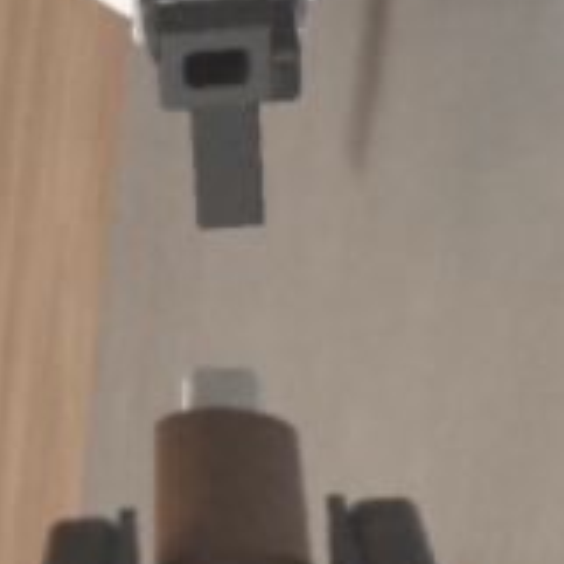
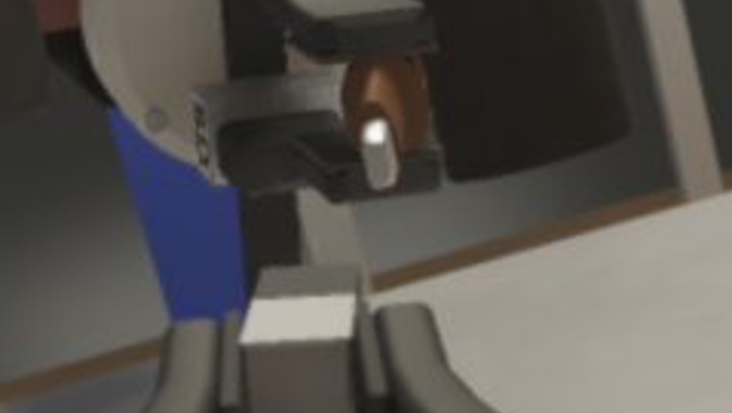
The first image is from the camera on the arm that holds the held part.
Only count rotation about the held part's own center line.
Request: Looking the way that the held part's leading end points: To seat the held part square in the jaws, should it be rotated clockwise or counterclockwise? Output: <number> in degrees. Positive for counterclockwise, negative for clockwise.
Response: 9
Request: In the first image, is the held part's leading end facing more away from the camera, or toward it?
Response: Away
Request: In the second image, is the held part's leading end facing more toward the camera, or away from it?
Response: Toward
